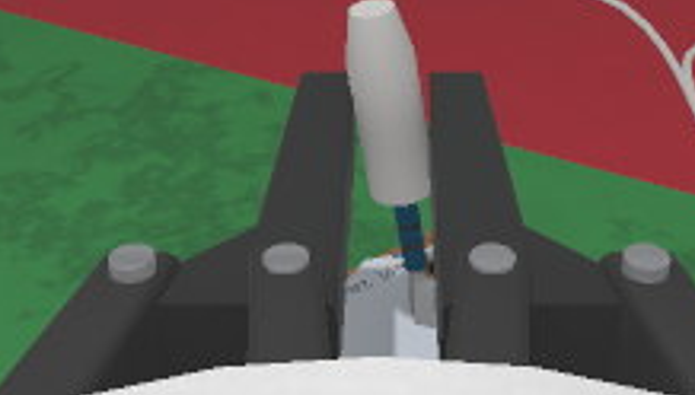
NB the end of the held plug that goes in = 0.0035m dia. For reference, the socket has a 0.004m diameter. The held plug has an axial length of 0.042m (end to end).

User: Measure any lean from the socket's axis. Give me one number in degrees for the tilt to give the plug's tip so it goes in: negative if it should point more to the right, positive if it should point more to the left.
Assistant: +8°

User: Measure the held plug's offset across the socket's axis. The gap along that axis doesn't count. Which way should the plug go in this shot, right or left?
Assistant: It should go right.

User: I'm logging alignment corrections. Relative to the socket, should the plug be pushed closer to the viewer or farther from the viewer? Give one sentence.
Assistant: It should be pushed farther from the viewer.
